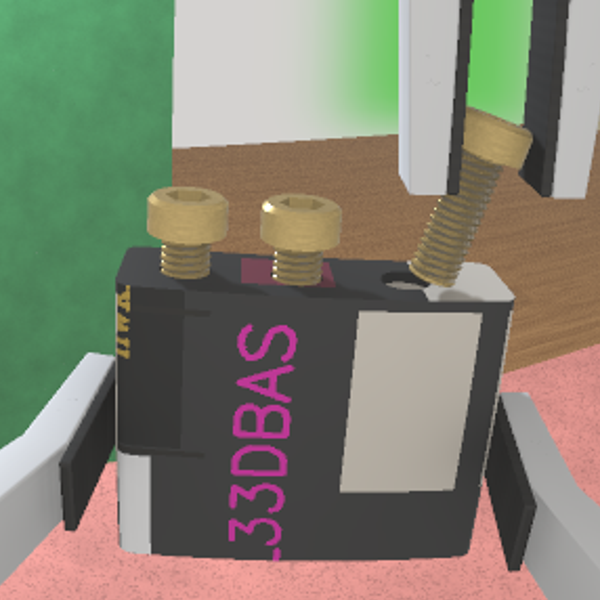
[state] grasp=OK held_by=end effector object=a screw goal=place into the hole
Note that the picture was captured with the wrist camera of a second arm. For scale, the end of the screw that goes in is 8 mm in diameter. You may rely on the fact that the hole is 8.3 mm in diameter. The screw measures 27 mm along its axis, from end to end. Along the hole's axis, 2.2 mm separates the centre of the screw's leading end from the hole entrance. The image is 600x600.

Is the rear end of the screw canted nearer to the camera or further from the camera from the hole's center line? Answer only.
further

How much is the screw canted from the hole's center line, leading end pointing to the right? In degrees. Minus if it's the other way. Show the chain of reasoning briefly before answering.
Leading end at (430, 276)
20 mm back along its center line: (481, 159)
If it were straight, that would be at (445, 152)
The difference has a component of 36.6 px to the right
At about 6.57 px/mm, that's 36.6 / 6.57 = 5.6 mm
Its rear end leans asin(5.6 / 20) = 16° that way, so its leading end points to the left
Answer: -16

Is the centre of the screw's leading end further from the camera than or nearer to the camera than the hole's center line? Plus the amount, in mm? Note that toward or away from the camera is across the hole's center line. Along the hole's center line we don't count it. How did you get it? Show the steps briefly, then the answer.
Leading end at (430, 276), hole at (405, 280)
Gap along the axis ≈ 2.2 mm
Pushed straight in, it lands at (429, 290)
Its miss has a component of 7.1 px nearer to the camera
Scale that way ≈ 2.17 px/mm
Offset = 7.1 / 2.17 = 3.3 mm
Answer: nearer, 3.3 mm

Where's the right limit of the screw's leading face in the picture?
(453, 285)

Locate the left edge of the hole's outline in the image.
(380, 277)

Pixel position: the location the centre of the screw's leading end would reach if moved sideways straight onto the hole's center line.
(407, 267)
